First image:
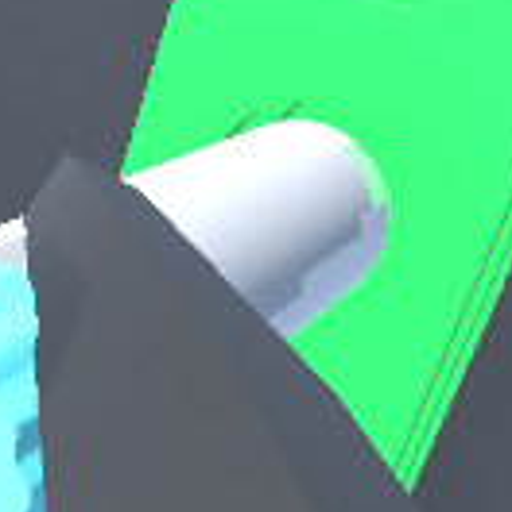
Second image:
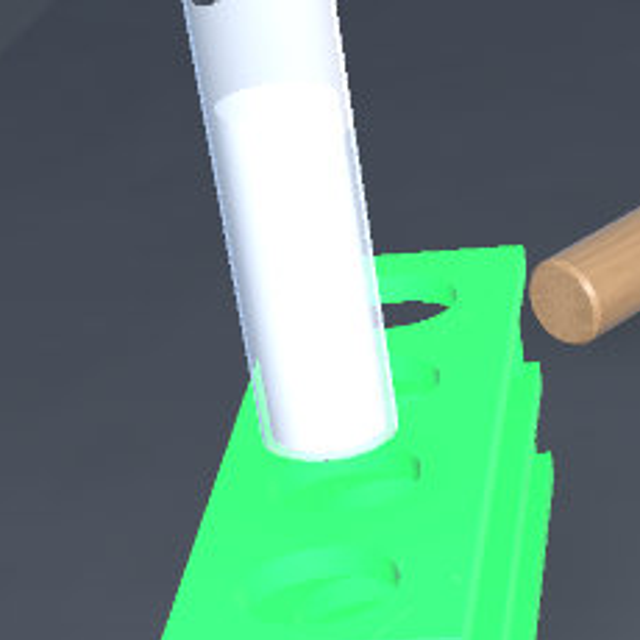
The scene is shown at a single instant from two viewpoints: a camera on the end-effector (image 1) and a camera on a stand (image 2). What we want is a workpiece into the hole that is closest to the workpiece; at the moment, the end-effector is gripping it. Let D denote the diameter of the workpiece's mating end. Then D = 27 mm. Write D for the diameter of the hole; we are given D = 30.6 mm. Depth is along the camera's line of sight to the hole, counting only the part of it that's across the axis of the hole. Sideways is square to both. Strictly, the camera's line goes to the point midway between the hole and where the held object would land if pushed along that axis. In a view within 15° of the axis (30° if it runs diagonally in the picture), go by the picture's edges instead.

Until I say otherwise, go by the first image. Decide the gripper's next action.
It's lined up and straight, so slide it straight in.

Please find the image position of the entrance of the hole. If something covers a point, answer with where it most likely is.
[302, 201]

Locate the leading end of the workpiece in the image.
[294, 215]

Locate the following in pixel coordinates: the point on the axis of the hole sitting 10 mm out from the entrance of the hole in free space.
[284, 212]

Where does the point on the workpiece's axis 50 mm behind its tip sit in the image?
[169, 285]

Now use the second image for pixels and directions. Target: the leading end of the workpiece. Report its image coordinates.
[331, 434]

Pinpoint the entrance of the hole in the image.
[346, 477]

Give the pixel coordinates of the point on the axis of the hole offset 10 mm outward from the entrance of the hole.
[338, 432]

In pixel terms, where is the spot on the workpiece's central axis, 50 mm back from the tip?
[291, 194]

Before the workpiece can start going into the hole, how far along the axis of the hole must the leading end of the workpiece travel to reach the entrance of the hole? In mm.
10 mm

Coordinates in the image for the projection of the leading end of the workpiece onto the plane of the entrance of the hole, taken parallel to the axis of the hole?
[339, 478]

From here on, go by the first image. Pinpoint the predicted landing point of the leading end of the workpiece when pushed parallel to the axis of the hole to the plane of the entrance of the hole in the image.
[312, 204]
